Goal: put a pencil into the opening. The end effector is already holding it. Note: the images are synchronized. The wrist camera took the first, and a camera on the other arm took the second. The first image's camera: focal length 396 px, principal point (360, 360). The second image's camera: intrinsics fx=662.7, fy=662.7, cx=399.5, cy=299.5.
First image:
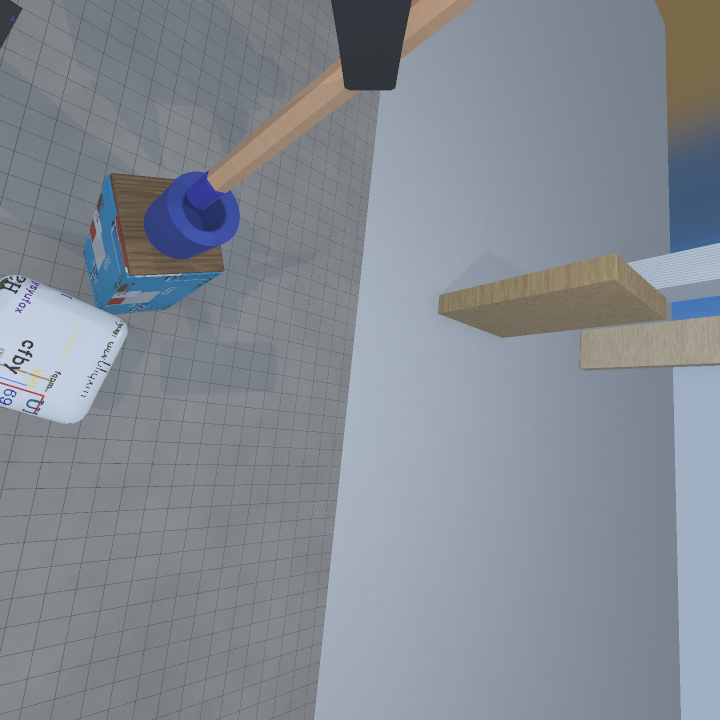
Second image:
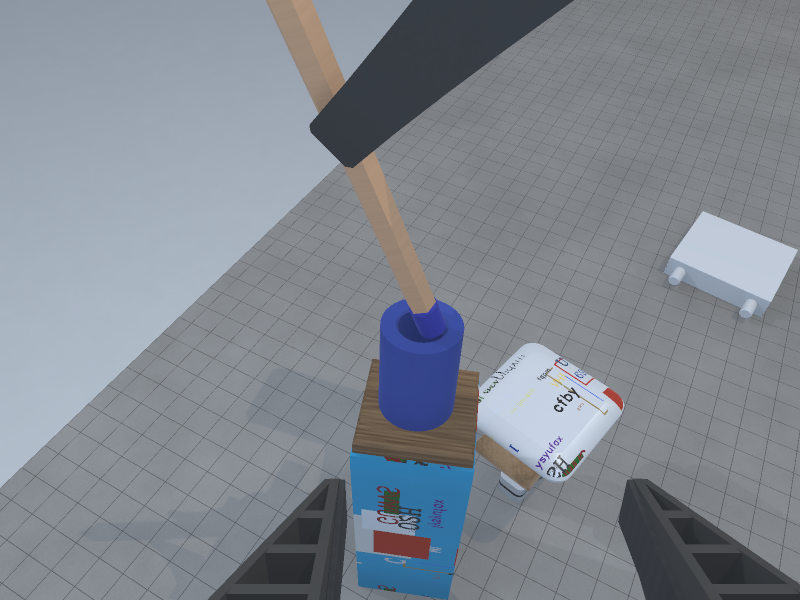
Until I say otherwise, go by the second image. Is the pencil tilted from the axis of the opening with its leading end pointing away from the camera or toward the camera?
away
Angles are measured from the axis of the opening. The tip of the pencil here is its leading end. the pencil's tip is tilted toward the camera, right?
no
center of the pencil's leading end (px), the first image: (195, 199)
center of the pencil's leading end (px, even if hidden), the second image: (433, 328)
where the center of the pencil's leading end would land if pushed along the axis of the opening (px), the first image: (194, 200)
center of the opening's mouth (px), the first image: (205, 209)
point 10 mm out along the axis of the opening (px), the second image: (424, 300)
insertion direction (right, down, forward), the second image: [-0.04, 0.76, 0.64]
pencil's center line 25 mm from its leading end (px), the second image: (411, 279)
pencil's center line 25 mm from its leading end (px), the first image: (238, 164)
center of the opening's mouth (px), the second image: (422, 324)
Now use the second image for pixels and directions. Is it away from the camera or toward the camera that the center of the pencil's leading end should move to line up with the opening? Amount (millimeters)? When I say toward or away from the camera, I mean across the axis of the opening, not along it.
3 mm away
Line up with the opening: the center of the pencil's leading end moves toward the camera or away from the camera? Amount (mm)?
3 mm away
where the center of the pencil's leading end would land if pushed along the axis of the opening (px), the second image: (432, 332)
